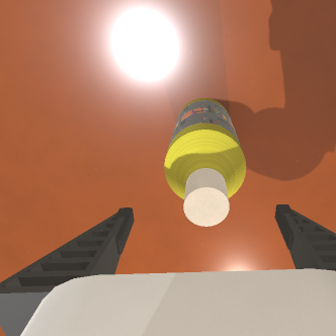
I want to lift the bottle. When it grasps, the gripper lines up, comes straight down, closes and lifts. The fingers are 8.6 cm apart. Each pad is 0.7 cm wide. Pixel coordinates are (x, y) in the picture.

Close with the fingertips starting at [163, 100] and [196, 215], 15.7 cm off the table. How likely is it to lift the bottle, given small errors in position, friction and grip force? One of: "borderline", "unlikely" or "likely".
borderline
